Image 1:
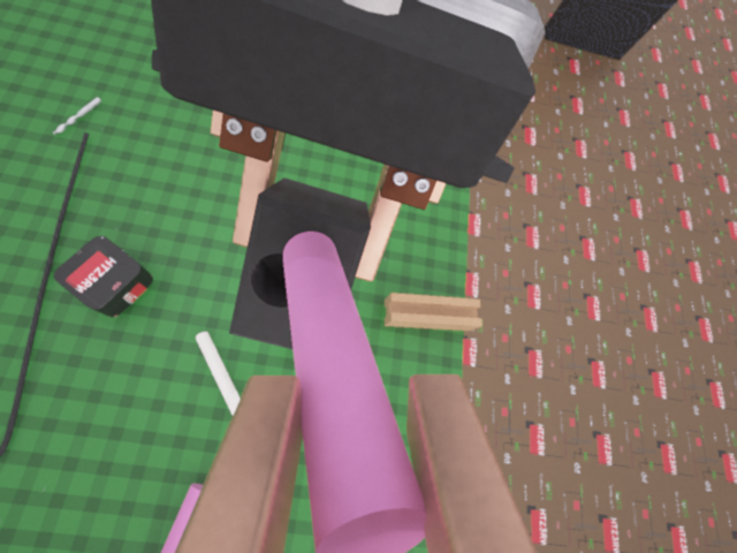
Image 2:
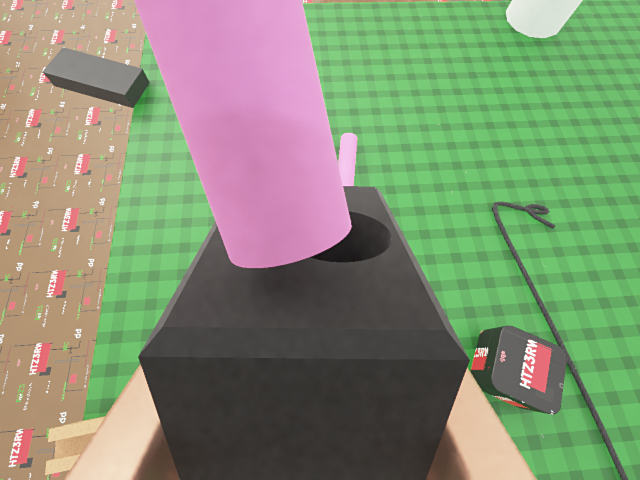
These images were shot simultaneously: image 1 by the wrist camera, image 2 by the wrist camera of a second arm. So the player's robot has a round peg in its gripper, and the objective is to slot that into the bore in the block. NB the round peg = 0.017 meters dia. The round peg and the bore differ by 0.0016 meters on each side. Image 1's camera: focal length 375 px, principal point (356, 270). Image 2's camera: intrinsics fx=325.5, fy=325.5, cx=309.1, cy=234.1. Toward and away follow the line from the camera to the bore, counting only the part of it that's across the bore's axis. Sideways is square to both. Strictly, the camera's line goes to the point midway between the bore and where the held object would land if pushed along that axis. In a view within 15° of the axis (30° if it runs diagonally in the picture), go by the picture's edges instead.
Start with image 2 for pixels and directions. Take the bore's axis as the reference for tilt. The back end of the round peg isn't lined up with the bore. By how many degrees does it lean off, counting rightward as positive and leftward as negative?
-16°
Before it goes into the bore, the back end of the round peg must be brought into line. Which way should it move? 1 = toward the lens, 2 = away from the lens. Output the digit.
1
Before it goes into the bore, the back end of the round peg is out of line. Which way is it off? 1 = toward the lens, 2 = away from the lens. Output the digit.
2
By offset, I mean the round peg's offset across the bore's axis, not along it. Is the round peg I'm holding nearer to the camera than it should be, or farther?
It's nearer than it should be.
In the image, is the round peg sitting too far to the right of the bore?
No
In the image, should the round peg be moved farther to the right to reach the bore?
Yes
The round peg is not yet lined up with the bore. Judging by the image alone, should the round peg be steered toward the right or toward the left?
Toward the right
